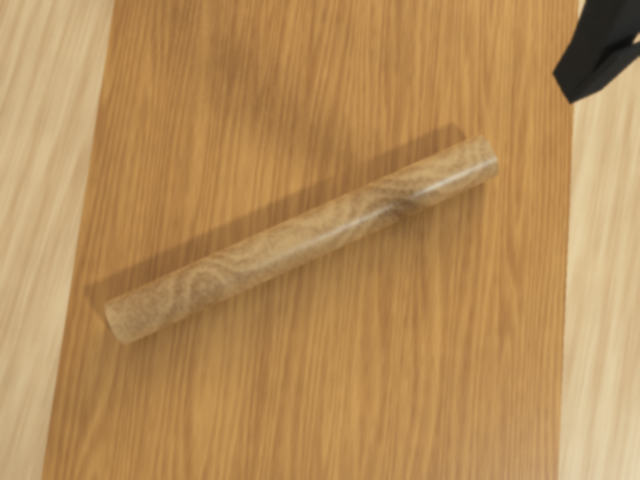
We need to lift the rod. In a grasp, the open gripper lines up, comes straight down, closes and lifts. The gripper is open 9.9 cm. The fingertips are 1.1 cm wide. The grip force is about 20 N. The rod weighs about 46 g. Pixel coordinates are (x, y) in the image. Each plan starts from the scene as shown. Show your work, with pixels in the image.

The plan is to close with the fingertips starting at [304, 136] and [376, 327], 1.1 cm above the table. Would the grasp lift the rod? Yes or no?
Way in: clear.
The fingers overlap it by 1.1 cm from their tips.
Width at the pads: 2.2 cm
Once gripped, the pads press on it about 5° from head-on.
Weight: about 46 g
Center of mass: [305, 238], 1.7 cm horizontally from the middle of where it's gripped
The pads can hold that.
Answer: Yes

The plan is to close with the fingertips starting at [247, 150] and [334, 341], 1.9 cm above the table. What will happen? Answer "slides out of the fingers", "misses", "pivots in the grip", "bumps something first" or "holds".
Way in: clear.
The fingers overlap it by 0.3 cm from their tips.
They meet a corner or a slope.
That's too steep for friction to hold.
Answer: slides out of the fingers

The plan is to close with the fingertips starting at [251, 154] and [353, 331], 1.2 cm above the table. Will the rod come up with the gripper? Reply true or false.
Way in: clear.
The fingers overlap it by 1.1 cm from their tips.
Width at the pads: 2.2 cm
Once gripped, the pads press on it about 5° from head-on.
Weight: about 46 g
Center of mass: [305, 238], 0.2 cm horizontally from the middle of where it's gripped
The pads can hold that.
Answer: true
